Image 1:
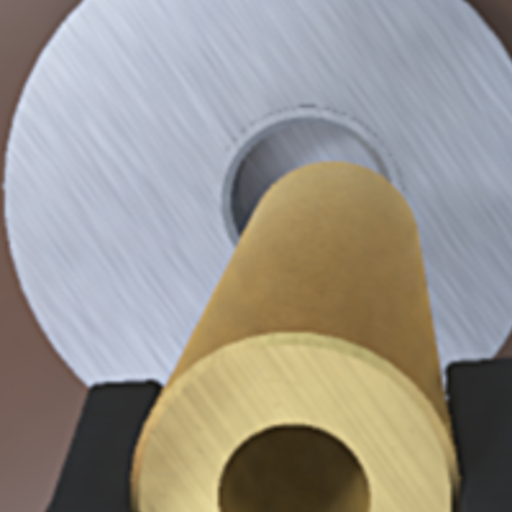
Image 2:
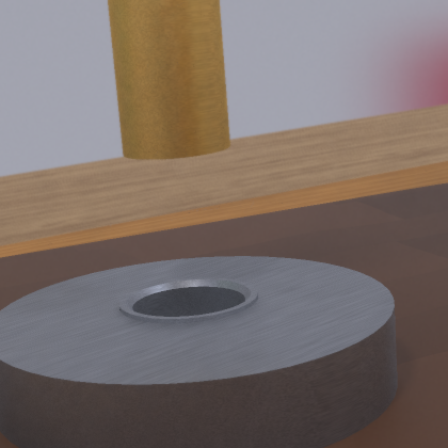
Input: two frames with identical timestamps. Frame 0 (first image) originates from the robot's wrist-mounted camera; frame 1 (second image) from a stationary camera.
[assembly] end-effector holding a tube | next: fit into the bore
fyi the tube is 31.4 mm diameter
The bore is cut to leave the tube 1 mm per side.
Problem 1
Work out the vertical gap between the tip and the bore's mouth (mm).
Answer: 42.6 mm

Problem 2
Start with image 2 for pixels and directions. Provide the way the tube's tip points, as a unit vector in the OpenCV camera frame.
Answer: [0.09, 0.97, 0.24]

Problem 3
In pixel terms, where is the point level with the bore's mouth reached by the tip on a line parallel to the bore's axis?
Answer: (188, 290)

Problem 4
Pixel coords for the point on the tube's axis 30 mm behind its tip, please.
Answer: (167, 45)

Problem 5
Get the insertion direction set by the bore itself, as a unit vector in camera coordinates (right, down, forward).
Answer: [0.09, 0.97, 0.24]

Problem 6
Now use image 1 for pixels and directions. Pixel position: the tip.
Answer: (333, 246)

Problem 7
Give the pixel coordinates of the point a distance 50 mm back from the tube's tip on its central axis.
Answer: (322, 315)

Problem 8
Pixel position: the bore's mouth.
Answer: (307, 202)

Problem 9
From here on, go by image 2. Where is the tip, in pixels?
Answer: (176, 150)

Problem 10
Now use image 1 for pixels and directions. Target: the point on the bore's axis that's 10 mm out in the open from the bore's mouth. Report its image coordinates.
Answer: (305, 211)

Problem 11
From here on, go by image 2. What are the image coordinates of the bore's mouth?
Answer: (188, 297)

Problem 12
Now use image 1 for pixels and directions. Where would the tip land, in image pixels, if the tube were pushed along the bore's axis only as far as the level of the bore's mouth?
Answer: (339, 206)

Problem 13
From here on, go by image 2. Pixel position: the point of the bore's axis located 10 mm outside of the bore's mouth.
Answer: (185, 264)
